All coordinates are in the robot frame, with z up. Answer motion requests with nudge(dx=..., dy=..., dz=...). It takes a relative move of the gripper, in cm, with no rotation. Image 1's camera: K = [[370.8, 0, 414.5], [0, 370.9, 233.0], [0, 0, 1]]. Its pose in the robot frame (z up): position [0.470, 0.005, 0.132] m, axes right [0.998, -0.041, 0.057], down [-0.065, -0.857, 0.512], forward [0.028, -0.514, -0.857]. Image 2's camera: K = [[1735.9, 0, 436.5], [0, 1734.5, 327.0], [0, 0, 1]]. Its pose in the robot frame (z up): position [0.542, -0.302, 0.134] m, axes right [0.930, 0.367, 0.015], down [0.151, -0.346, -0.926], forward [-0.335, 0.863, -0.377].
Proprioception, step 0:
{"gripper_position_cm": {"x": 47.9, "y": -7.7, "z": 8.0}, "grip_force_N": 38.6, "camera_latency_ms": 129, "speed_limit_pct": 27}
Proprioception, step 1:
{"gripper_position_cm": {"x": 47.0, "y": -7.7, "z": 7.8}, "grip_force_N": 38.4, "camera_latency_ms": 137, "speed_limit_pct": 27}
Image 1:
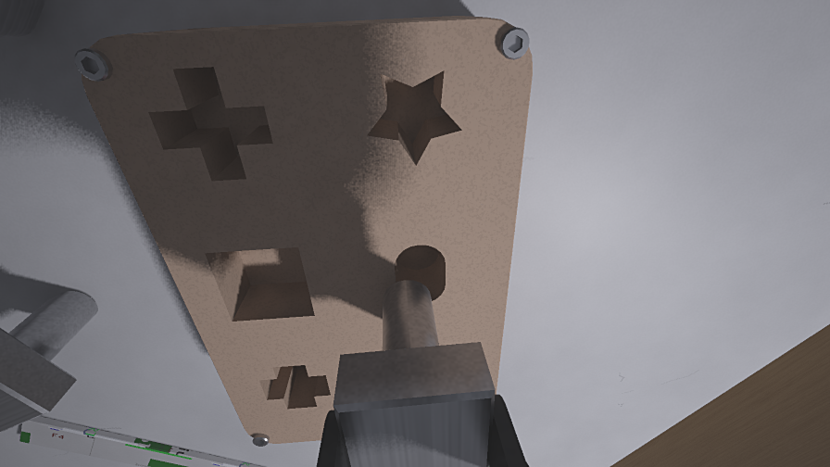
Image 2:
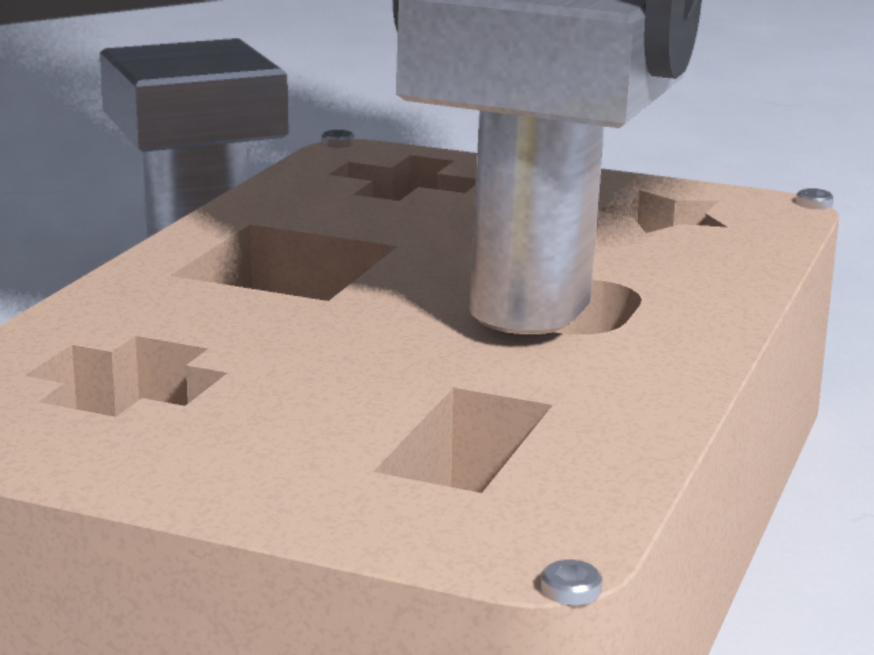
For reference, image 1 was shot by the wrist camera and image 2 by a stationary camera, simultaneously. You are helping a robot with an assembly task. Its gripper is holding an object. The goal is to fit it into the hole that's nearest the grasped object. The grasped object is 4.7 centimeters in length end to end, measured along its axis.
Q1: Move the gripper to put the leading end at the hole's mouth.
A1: nudge(dx=0.5, dy=1.0, dz=-0.2)
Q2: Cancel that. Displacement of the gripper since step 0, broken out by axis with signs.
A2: {"x": -0.9, "y": 0.0, "z": -0.2}
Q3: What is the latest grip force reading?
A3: 38.4 N
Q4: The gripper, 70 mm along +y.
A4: nudge(dx=0.0, dy=7.0, dz=0.0)
